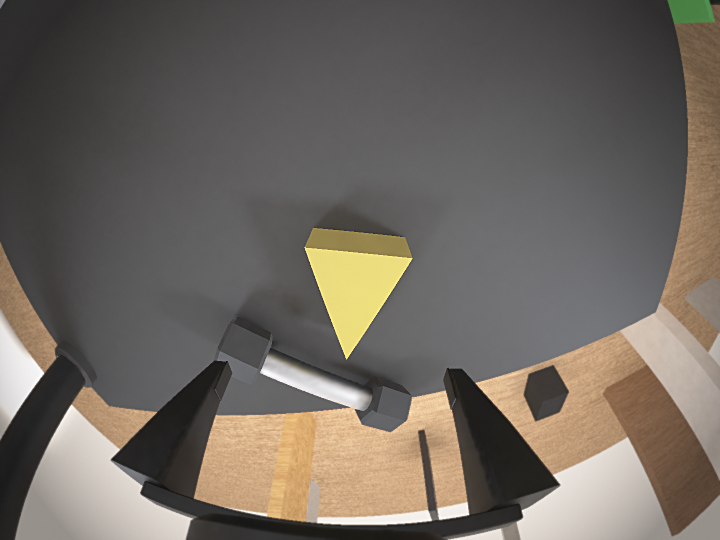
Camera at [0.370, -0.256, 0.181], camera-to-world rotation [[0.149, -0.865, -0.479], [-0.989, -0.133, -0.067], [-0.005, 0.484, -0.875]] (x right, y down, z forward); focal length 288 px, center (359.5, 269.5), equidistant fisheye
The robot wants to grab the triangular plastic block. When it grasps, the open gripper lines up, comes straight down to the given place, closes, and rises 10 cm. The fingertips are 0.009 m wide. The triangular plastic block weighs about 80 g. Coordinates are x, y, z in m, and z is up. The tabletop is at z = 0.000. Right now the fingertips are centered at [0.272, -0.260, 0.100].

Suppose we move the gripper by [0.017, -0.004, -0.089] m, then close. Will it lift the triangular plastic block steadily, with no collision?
Yes.

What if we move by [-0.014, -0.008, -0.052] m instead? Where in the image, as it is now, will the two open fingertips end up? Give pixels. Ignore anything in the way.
[274, 322] and [431, 325]

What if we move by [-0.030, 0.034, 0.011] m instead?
[176, 403] and [358, 425]

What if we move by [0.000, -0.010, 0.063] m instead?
[209, 503] and [504, 507]

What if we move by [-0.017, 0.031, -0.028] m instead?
[202, 340] and [369, 351]
